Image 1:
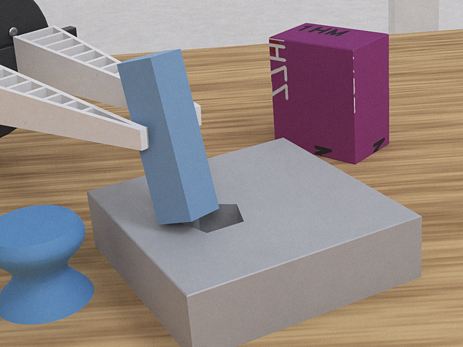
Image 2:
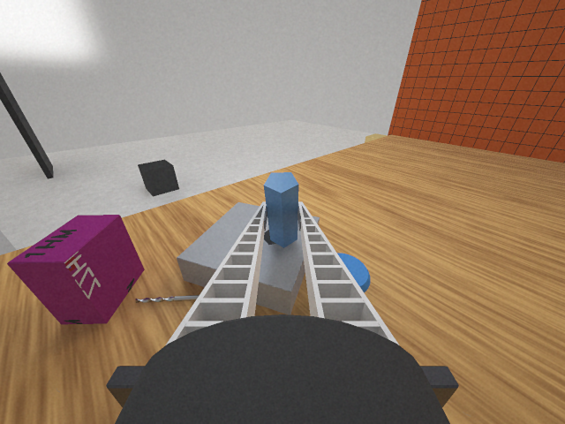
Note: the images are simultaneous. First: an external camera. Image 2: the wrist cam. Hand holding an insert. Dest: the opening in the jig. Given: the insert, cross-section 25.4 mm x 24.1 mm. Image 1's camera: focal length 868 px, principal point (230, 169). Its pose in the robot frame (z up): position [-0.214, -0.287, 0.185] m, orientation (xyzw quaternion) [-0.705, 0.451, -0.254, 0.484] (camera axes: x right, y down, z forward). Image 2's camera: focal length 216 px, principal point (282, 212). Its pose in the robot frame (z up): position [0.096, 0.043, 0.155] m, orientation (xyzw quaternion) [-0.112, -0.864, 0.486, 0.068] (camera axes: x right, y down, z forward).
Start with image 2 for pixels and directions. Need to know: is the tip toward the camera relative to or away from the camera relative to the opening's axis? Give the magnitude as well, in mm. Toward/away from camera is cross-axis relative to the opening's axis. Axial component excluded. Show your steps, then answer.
Image 2: tip at (283, 236), opening at (274, 236)
Image 1: tip at (187, 214), opening at (212, 216)
Let g be the gap along the axis, d the offset away from image 2's camera, and s the offset to the right in image 2
s ≈ 9.0 mm
In image 2 it looks -0.5 mm out along the axis: 0.79 g + 0.61 d - 0.02 s = -0.5
In image 1 it looks 1.9 mm out along the axis: 0.89 g - 0.32 d - 0.31 s = 1.9
Solving: g = 3.5 mm, d = -5.0 mm
So: Toward, 5.0 mm
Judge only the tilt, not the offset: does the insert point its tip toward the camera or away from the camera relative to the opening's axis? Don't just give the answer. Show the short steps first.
Tip at (283, 236)
50 mm back along its center line: (281, 197)
If it were straight, that would be at (284, 188)
The difference has a component of 6.8 px toward the camera
At about 0.55 px/mm, that's 6.8 / 0.55 = 12.4 mm
Its top leans asin(12.4 / 50) = 14° that way, so its tip points away from the camera
So: Away
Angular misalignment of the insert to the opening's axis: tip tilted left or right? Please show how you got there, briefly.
Tip at (283, 236)
50 mm back along its center line: (281, 197)
If it were straight, that would be at (284, 188)
The difference has a component of 2.9 px left
At about 1.24 px/mm, that's 2.9 / 1.24 = 2.3 mm
Its top leans asin(2.3 / 50) = 3° that way, so its tip points right
So: Right
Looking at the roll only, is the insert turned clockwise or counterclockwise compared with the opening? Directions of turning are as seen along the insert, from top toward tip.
Counterclockwise
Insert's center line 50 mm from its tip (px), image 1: (157, 94)
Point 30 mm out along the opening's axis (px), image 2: (274, 209)
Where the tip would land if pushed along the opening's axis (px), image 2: (283, 239)
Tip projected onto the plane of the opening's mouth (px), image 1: (188, 221)
